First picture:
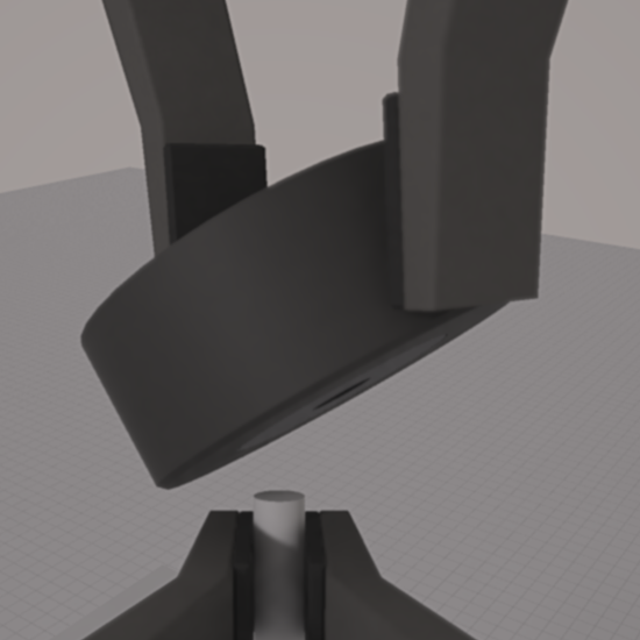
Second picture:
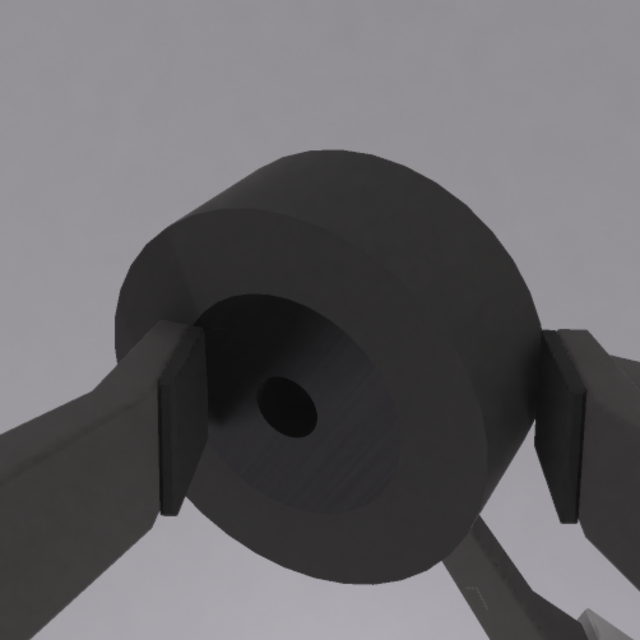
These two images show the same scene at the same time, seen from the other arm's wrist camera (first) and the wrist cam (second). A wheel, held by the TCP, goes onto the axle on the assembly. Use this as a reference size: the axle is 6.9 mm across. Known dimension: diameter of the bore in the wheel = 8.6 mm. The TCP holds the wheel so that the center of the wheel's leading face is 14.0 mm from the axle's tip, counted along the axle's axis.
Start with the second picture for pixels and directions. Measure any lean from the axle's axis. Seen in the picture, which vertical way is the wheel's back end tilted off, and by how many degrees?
Down, 15°

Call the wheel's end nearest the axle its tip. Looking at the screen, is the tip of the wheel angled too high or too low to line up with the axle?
Too high

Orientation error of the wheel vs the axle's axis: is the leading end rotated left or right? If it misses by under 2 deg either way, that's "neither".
Right

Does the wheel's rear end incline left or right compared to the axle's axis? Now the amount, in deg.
Left, 27 deg

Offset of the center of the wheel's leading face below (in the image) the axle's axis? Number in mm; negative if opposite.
-4

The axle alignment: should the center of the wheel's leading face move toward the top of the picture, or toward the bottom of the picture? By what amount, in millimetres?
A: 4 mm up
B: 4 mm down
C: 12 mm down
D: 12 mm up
B
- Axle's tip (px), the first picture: (279, 495)
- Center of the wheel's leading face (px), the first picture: (341, 394)
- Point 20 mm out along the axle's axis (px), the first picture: (279, 345)
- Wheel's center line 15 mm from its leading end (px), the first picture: (285, 293)
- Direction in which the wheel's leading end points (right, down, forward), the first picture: [0.48, 0.87, -0.10]
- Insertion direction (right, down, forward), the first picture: [0.00, 0.99, 0.11]
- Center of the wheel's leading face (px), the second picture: (365, 327)
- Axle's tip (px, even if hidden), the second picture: (318, 333)
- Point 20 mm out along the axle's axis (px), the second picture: (309, 370)
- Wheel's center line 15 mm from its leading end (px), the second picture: (311, 382)
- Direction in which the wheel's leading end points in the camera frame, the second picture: [0.44, -0.38, 0.82]
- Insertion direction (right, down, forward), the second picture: [-0.01, -0.14, 0.99]
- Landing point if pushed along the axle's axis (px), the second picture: (366, 304)
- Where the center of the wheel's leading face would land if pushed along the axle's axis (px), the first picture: (340, 501)

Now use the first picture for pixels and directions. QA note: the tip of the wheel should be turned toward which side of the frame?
Left

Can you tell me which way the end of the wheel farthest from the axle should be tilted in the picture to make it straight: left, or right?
Right

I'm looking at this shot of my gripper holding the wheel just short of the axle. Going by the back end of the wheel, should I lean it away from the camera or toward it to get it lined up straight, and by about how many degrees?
Toward the camera, 12°
